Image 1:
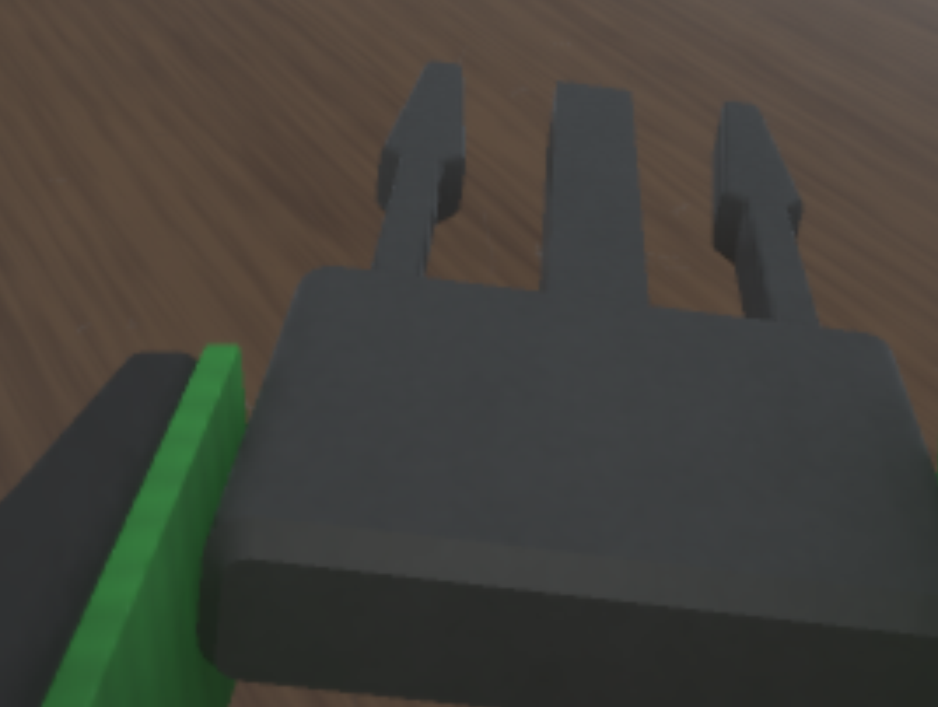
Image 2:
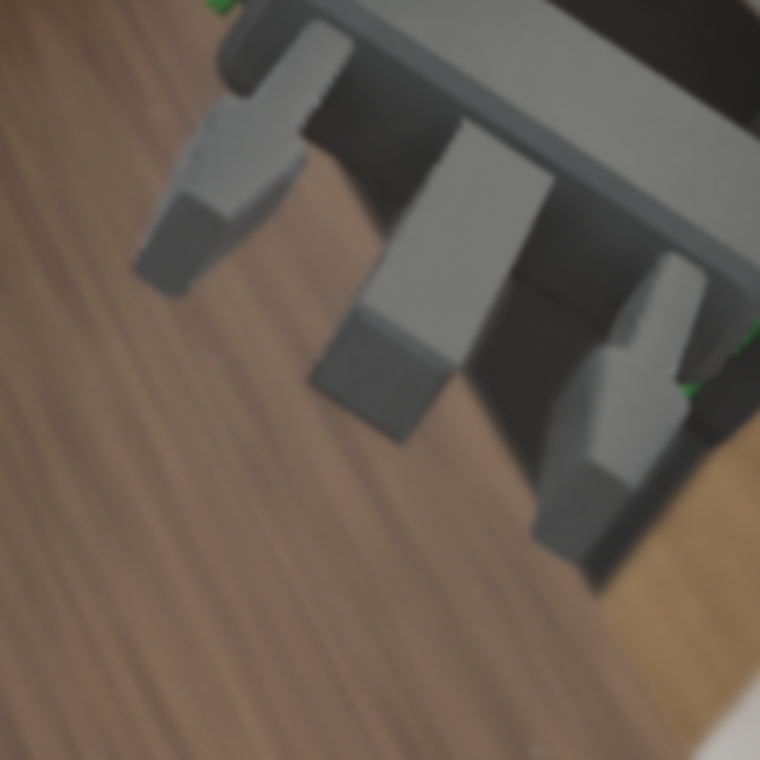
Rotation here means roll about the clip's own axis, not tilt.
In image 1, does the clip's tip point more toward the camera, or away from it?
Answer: Away
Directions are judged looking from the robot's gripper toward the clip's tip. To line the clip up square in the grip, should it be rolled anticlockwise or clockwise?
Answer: Anticlockwise
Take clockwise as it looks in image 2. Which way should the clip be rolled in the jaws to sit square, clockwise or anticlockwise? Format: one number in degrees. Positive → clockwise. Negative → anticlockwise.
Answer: 9
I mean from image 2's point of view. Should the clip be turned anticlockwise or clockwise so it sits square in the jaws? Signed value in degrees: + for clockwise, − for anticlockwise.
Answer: 9
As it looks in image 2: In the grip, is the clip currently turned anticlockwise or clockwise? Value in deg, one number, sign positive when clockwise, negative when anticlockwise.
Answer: -9
